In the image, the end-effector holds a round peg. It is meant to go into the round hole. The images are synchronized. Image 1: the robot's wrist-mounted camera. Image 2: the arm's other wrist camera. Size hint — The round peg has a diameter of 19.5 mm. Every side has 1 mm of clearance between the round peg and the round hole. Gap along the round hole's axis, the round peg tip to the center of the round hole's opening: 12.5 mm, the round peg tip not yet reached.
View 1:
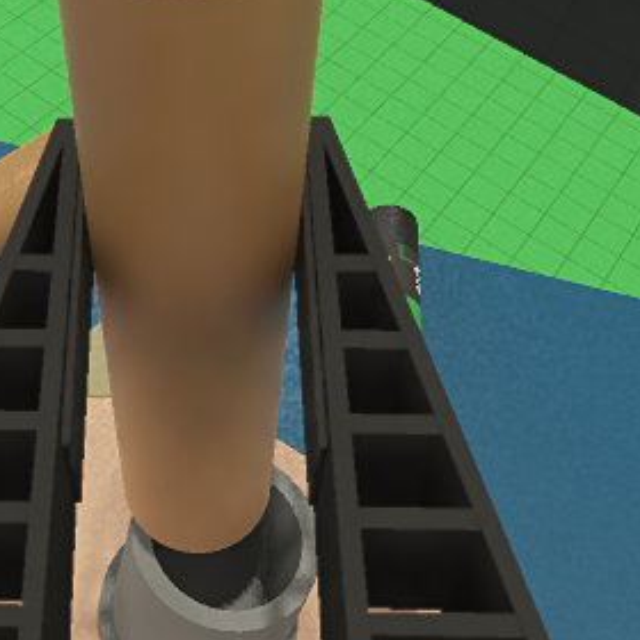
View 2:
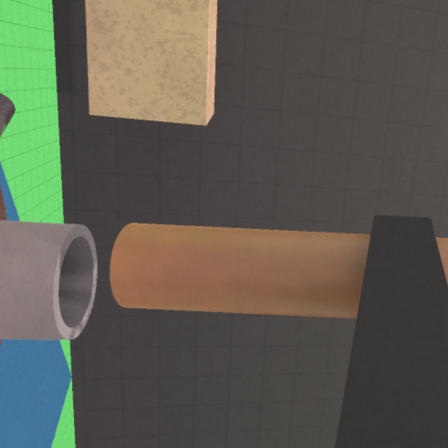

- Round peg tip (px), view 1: (196, 479)
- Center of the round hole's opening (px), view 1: (226, 534)
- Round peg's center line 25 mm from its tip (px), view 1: (195, 397)
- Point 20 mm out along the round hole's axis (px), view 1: (251, 464)
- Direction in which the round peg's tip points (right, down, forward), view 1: [0.06, 0.61, 0.79]
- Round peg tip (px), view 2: (131, 265)
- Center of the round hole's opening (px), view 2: (77, 281)
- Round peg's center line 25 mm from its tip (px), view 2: (238, 270)
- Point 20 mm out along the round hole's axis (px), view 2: (167, 284)
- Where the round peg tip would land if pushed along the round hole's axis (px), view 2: (72, 262)
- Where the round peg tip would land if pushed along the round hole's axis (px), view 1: (183, 521)
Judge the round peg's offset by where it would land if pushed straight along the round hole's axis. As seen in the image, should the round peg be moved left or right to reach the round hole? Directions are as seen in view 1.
Right
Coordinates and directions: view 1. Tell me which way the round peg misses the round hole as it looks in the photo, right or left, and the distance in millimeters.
Left, 6.1 millimeters
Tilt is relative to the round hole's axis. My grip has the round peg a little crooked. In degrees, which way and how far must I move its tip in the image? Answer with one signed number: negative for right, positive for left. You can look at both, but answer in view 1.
6°
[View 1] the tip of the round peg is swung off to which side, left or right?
right
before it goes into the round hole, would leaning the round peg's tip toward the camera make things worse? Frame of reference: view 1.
no
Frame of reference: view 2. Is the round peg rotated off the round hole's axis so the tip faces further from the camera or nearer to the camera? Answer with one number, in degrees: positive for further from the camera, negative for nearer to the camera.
10
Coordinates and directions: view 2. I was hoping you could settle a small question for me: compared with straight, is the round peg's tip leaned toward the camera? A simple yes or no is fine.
No
